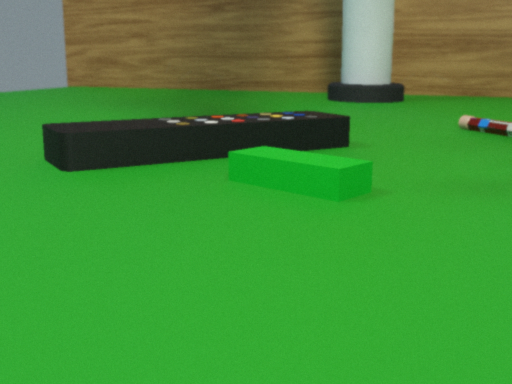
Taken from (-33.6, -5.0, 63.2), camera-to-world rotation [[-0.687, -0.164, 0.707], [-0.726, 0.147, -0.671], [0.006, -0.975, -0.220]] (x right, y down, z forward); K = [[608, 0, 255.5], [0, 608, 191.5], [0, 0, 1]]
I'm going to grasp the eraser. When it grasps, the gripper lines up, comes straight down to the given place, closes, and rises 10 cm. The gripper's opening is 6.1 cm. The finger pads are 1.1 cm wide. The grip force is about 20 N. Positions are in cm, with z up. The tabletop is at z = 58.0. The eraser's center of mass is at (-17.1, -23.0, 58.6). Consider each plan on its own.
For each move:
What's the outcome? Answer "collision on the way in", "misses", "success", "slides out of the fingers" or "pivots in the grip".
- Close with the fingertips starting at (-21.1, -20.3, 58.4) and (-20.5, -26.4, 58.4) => misses
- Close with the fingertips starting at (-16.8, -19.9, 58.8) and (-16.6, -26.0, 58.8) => success
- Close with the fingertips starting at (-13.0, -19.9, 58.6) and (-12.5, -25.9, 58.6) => misses
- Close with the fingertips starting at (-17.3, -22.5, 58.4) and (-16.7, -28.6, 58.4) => collision on the way in
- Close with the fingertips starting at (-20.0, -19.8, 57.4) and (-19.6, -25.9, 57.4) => collision on the way in
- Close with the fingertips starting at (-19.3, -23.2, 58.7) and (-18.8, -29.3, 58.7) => collision on the way in
